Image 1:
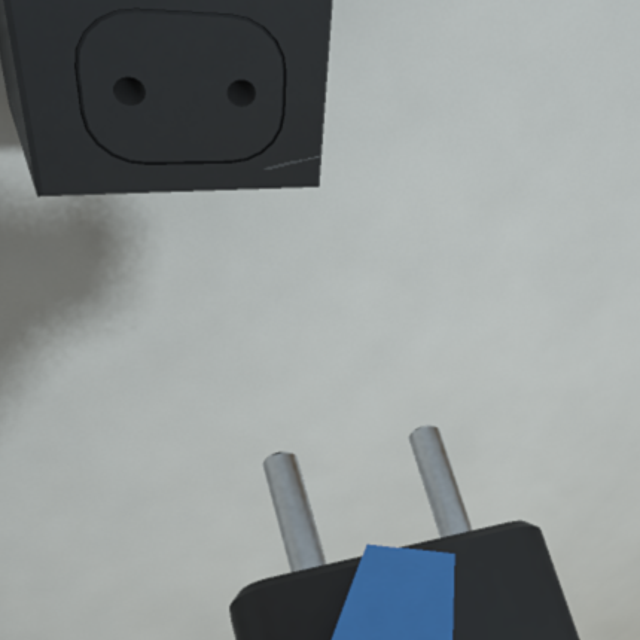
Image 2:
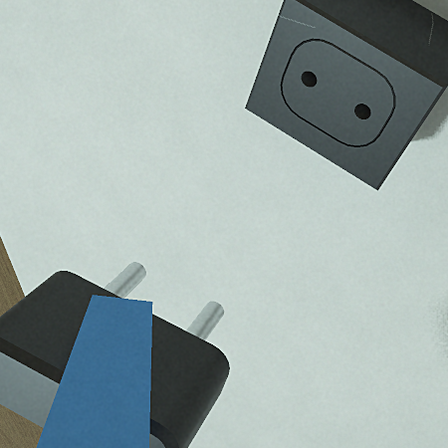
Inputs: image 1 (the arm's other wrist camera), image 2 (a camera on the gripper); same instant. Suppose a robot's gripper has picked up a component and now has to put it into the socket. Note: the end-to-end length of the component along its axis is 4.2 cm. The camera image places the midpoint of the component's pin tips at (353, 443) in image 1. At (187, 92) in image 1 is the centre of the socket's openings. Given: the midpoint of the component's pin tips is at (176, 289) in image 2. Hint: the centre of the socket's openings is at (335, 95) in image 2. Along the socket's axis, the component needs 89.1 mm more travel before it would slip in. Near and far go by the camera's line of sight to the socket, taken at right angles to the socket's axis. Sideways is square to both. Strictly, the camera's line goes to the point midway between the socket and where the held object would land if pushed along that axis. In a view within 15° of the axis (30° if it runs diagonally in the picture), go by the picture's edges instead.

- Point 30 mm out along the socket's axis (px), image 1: (234, 187)
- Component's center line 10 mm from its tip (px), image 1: (373, 512)
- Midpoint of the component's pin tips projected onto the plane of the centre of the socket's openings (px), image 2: (338, 97)
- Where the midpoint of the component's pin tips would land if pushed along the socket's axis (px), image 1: (180, 92)

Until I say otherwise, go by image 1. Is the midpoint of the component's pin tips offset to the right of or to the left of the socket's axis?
Left

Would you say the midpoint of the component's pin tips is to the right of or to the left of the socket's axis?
Left

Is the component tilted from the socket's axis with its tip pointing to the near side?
Yes

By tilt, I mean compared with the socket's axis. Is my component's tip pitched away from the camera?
No.

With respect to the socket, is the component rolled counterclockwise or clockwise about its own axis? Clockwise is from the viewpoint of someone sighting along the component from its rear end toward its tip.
Counterclockwise

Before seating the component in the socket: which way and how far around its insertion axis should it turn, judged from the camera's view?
clockwise 6°
